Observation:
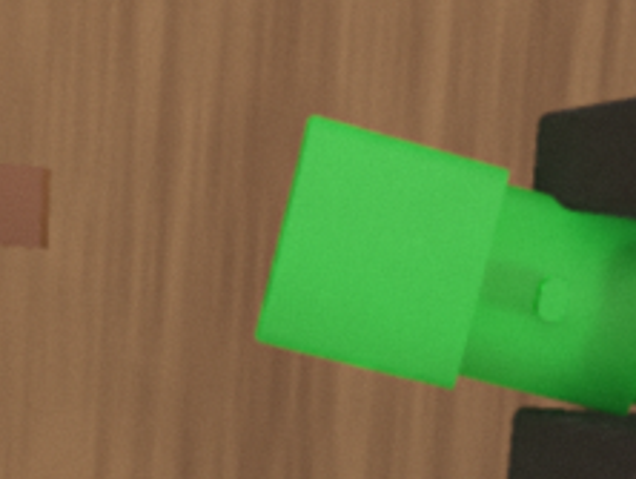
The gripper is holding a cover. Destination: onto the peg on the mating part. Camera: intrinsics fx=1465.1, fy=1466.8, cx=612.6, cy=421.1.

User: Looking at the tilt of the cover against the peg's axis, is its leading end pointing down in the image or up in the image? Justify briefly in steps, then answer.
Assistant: Leading end at x=285, y=228
20 mm back along its center line: x=558, y=300
If it were straight, that would be at x=565, y=249
The difference has a component of 51.4 px down in the image
At about 13.77 px/mm, that's 51.4 / 13.77 = 3.7 mm
Its rear end leans asin(3.7 / 20) = 11° that way, so its leading end points up in the image
So: Up

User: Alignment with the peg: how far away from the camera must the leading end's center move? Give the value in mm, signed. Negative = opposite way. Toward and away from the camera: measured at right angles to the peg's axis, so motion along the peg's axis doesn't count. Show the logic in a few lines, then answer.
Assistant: Leading end at x=285, y=228, peg at x=45, y=208
Gap along the axis ≈ 15.8 mm
Pushed straight on, it lands at x=49, y=210
Its miss has a component of 3.9 px away from the camera
Scale that way ≈ 2.87 px/mm
Offset = 3.9 / 2.87 = 1.4 mm
So: -1.4

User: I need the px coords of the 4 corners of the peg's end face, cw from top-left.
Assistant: x=42, y=166, x=51, y=170, x=48, y=249, x=39, y=247

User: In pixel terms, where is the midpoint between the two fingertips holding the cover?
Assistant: x=610, y=316

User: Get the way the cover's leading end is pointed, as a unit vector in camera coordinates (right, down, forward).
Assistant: [-0.95, -0.24, -0.19]

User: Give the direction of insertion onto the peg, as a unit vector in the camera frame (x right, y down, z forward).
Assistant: [-0.98, -0.05, -0.19]

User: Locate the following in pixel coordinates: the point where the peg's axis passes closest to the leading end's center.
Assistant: x=285, y=226
